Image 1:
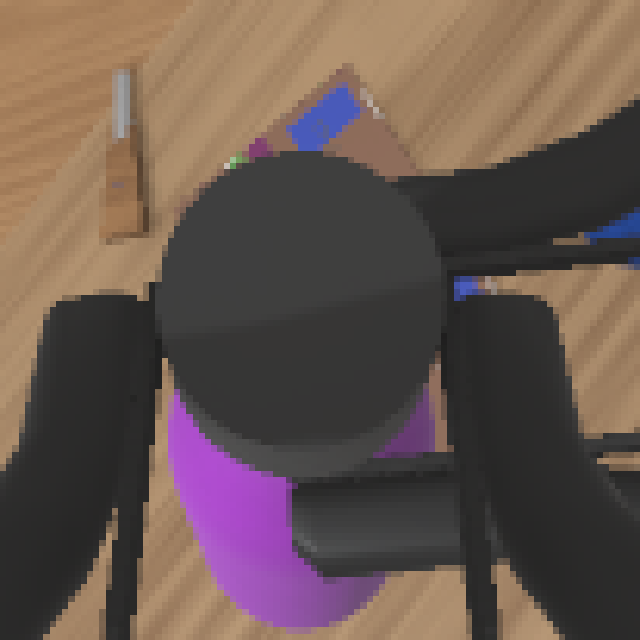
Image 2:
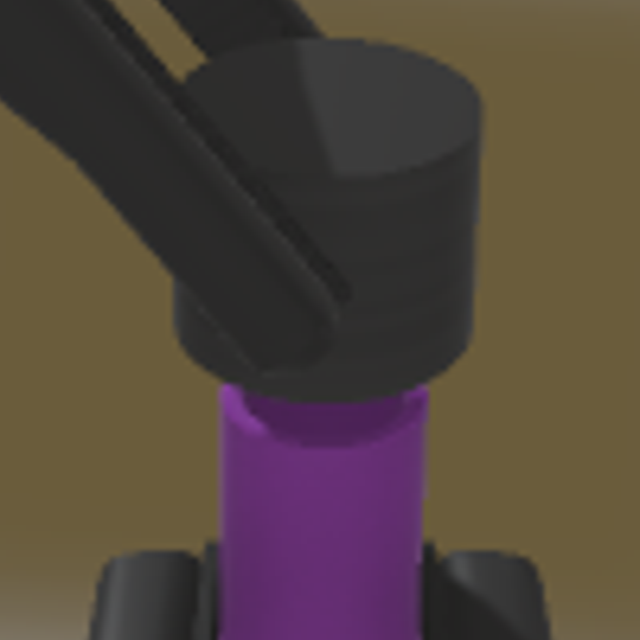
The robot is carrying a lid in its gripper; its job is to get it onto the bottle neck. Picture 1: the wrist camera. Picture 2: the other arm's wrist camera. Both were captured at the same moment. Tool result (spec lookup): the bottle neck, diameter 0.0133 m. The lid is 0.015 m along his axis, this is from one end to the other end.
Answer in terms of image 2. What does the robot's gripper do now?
It's lined up and straight, so slide it straight on.
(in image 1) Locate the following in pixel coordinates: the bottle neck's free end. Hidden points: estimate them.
(301, 346)
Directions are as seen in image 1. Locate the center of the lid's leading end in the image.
(301, 337)
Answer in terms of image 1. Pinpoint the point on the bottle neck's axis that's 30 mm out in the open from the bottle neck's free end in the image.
(300, 263)
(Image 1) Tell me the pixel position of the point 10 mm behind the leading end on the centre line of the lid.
(300, 311)
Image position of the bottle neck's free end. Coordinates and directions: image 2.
(324, 390)
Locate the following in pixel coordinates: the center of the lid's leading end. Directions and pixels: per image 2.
(322, 322)
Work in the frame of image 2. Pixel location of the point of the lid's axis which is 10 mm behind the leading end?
(326, 182)
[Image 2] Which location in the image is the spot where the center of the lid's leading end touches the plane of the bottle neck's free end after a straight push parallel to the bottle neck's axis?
(321, 390)
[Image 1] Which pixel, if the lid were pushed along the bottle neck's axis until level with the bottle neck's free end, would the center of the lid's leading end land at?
(301, 349)
